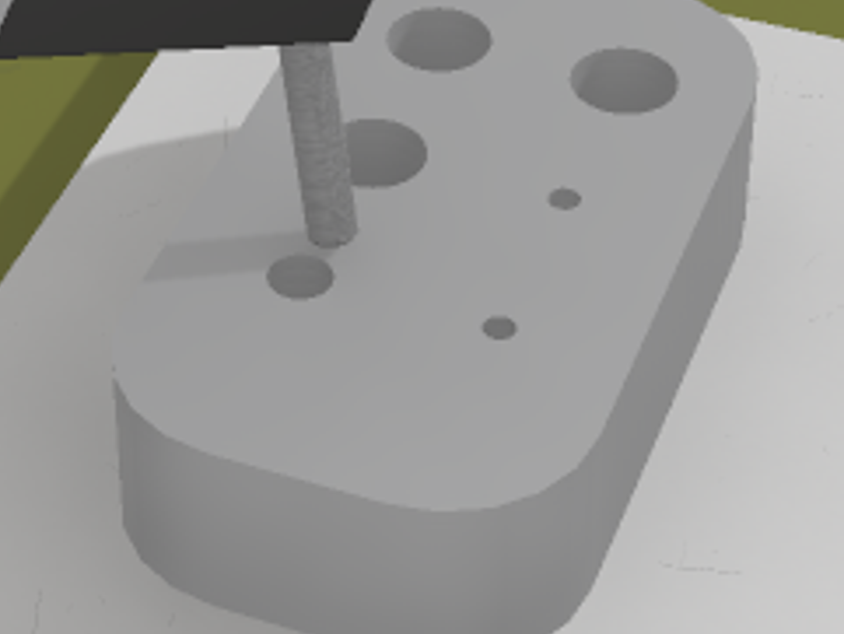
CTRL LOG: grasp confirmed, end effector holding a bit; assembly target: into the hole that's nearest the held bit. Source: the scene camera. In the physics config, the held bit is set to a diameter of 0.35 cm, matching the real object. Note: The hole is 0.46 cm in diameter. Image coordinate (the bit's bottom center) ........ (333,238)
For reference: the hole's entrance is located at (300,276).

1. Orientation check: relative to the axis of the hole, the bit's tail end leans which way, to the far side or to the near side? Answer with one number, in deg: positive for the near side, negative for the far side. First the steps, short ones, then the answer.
If it were straight, the bit would be seen about 49° from end-on
It's seen about 65° from end-on
Its tail end leans 65 - 49 = 16° to the far side, so its bottom points to the near side
=> -16
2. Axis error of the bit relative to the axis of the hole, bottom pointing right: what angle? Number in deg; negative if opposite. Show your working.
Bottom at (333,238)
10 mm back along its center line: (313,104)
If it were straight, that would be at (332,124)
The difference has a component of 18.7 px left
At about 15.01 px/mm, that's 18.7 / 15.01 = 1.2 mm
Its tail end leans asin(1.2 / 10) = 7° that way, so its bottom points right
=> 7
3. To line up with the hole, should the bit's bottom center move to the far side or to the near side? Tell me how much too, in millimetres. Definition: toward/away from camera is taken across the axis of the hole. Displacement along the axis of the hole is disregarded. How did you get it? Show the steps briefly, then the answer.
Bottom at (333,238), hole at (300,276)
Gap along the axis ≈ 0.6 mm
Pushed straight in, it lands at (333,244)
Its miss has a component of 32.4 px to the far side
Scale that way ≈ 9.75 px/mm
Offset = 32.4 / 9.75 = 3.3 mm
=> 3.3 mm to the near side
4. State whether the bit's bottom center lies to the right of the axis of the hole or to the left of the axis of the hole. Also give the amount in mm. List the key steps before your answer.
Bottom at (333,238), hole at (300,276)
Gap along the axis ≈ 0.6 mm
Pushed straight in, it lands at (333,244)
Its miss has a component of 34.0 px right
Scale that way ≈ 14.75 px/mm
Offset = 34.0 / 14.75 = 2.3 mm
=> 2.3 mm right
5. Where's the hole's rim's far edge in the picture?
(300,254)
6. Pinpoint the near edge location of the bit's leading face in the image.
(333,249)
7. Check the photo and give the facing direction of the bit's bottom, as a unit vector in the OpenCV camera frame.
[0.17, 0.92, 0.35]
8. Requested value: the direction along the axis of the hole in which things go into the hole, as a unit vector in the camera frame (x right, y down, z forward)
[0.06, 0.80, 0.59]
